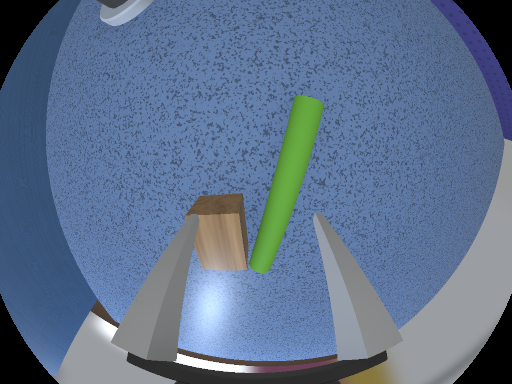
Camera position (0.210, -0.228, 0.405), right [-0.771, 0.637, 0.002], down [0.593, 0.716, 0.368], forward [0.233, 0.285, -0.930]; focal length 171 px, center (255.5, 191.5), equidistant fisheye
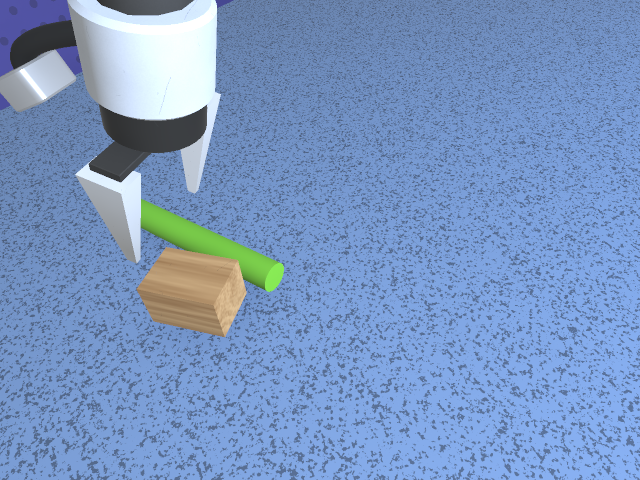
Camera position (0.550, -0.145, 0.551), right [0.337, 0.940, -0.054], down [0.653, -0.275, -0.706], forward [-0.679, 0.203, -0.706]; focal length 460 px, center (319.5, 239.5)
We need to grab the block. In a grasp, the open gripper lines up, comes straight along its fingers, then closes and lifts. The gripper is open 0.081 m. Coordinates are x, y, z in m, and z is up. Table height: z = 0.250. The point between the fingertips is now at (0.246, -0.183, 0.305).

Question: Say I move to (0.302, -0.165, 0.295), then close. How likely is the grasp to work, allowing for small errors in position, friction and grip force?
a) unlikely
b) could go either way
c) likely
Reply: a
